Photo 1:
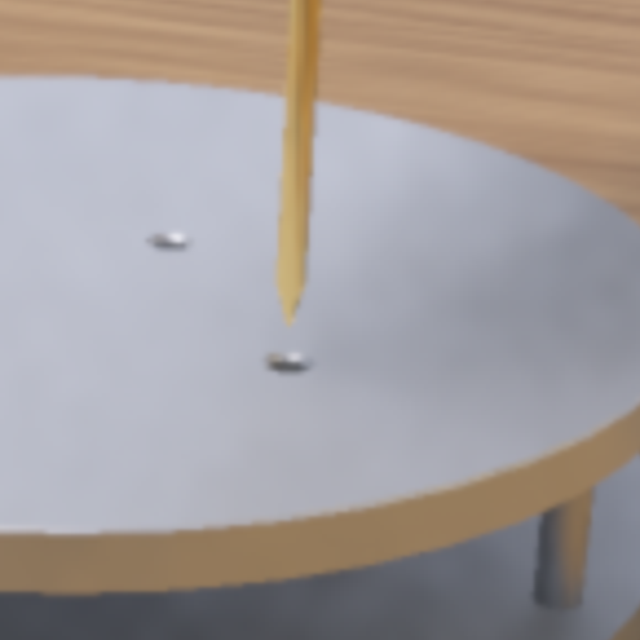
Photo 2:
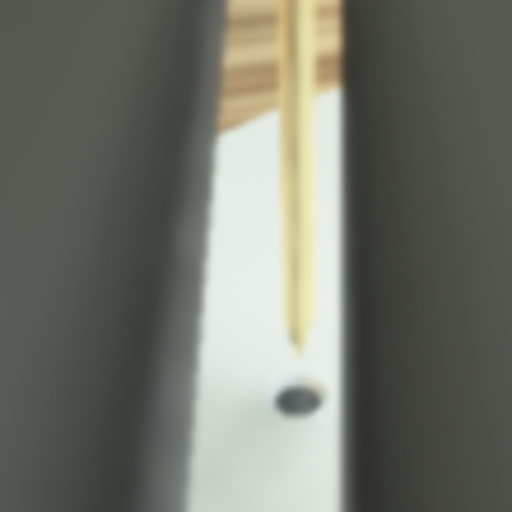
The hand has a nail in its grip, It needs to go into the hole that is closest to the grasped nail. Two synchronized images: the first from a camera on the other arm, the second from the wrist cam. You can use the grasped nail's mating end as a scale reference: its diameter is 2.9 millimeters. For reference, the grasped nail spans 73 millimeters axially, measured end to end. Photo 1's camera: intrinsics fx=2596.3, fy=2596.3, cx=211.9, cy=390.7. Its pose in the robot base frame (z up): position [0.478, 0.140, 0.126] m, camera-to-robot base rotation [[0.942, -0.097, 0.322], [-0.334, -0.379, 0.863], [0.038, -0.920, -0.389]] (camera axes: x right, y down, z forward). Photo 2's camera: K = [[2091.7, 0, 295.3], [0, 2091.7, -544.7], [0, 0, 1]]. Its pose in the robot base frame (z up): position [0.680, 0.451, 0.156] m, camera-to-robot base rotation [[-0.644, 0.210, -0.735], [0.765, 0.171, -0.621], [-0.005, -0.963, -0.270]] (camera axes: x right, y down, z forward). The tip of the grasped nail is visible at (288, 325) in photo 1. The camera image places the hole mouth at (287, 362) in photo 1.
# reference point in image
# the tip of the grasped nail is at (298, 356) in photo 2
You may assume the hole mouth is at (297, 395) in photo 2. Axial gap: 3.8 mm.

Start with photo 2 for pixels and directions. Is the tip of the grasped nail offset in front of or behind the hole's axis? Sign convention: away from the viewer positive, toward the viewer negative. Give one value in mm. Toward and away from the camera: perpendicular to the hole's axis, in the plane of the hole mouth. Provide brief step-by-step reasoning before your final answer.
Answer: Photo 2: bottom at (298, 356), hole at (297, 395)
Photo 1: bottom at (288, 325), hole at (287, 362)
Let g be the gap along the axis, d the offset away from photo 2's camera, and s the offset to the right in photo 2
s ≈ 0.1 mm
In photo 2 it looks 3.0 mm out along the axis: 0.77 g + 0.64 d = 3.0
In photo 1 it looks 3.6 mm out along the axis: 0.93 g - 0.34 d + 0.17 s = 3.6
Solving: g = 3.9 mm, d = 0.0 mm
Answer: 0.0

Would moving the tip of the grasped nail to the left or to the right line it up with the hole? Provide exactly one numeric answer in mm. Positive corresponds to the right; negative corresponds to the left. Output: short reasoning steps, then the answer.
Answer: Bottom at (298, 356), hole at (297, 395)
Gap along the axis ≈ 3.8 mm
Pushed straight in, it lands at (299, 395)
Its miss has a component of 1.3 px to the right
Scale that way ≈ 11.75 px/mm
Offset = 1.3 / 11.75 = 0.1 mm
Answer: -0.1
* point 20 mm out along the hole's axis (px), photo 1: (298, 164)
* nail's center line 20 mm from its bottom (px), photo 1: (299, 124)
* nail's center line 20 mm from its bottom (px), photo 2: (297, 150)
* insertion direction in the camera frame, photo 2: [0.00, 0.96, 0.27]
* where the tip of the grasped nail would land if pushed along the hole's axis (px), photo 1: (286, 362)

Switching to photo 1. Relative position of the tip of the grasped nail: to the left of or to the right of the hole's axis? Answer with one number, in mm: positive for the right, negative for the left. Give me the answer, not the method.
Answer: -0.1
